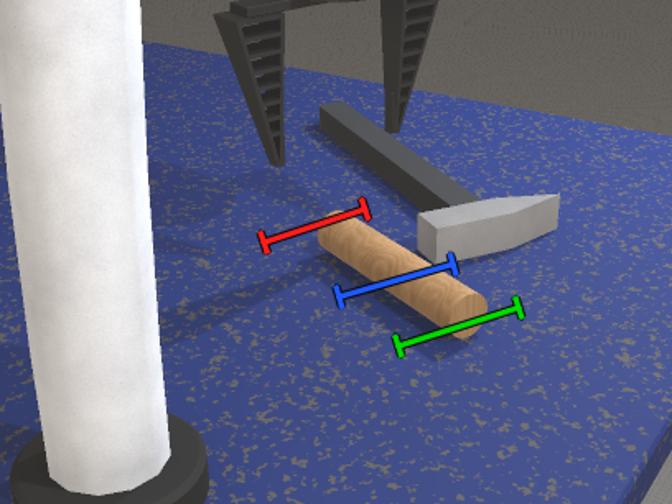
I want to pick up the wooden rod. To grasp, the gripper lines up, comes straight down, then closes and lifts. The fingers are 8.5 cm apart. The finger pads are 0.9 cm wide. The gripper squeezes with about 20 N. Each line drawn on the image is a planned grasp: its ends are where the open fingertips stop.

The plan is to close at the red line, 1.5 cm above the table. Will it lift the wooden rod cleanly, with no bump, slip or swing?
No
